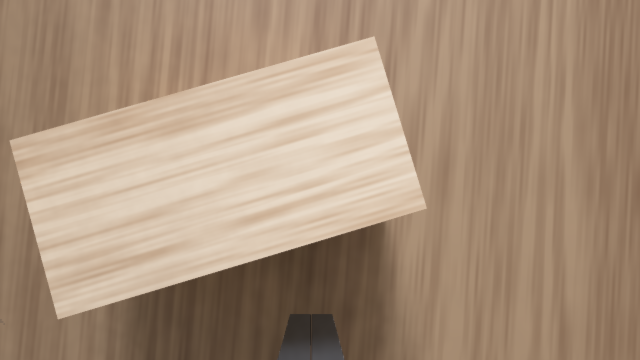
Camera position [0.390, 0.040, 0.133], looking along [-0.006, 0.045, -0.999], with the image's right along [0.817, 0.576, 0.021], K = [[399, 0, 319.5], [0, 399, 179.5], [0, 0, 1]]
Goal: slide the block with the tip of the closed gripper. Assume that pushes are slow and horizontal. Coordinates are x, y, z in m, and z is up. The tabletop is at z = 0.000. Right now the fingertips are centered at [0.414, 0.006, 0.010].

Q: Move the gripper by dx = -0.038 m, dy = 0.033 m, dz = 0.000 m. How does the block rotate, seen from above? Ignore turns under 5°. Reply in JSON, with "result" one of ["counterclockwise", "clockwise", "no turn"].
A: {"result": "counterclockwise"}

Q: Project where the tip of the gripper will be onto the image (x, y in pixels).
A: [272, 173]

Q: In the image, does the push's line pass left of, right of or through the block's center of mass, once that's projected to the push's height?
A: Right of it
